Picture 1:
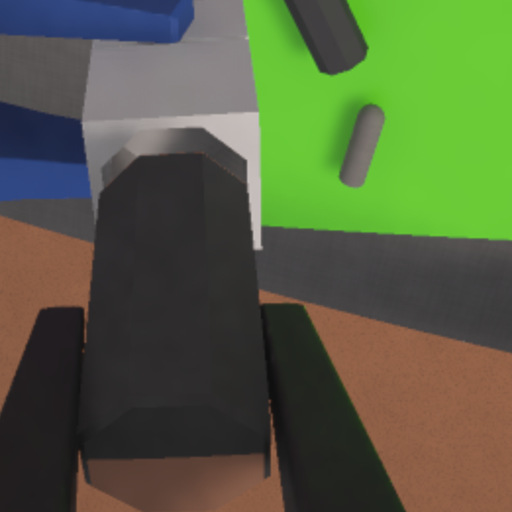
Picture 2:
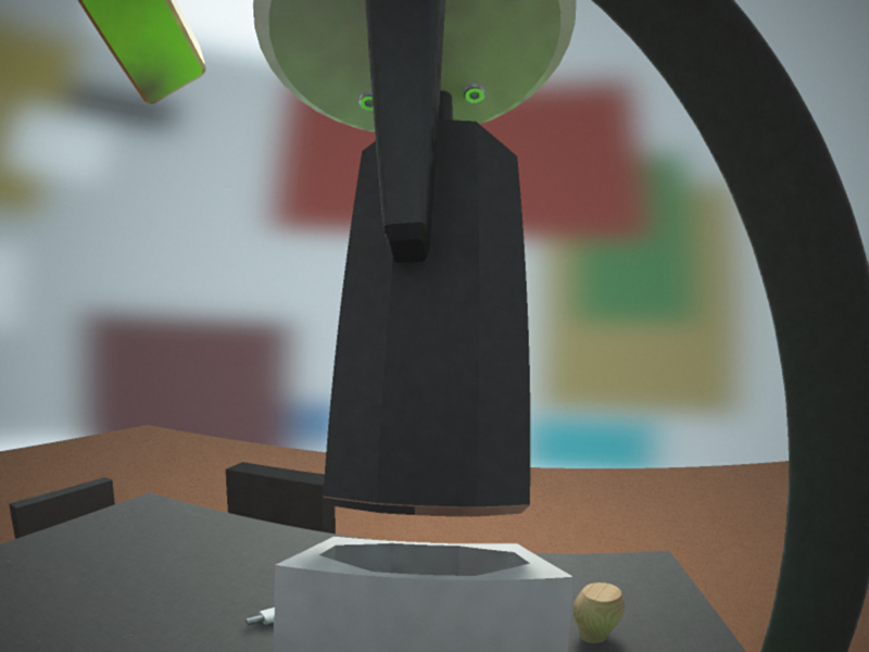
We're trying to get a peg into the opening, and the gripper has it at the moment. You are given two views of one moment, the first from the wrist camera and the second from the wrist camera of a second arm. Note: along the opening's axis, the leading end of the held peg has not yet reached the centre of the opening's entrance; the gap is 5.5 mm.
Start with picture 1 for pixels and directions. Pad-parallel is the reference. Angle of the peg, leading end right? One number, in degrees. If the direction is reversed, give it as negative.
2
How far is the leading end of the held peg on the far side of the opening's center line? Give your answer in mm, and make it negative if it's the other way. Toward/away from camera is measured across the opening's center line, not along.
-0.1
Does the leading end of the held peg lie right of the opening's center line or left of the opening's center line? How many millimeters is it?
left, 0.1 mm
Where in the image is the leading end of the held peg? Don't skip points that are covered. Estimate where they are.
[175, 210]
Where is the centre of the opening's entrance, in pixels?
[175, 188]
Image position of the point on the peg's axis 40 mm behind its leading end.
[175, 412]
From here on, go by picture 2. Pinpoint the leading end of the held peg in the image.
[426, 510]
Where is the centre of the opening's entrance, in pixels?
[424, 556]
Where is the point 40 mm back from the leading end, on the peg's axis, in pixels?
[437, 209]
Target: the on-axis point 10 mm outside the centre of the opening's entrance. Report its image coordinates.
[428, 472]
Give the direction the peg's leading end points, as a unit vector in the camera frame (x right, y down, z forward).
[-0.04, 0.94, -0.33]
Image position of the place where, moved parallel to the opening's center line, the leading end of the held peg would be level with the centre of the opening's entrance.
[424, 556]
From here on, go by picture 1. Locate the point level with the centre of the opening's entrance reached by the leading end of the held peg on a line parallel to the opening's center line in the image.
[175, 188]
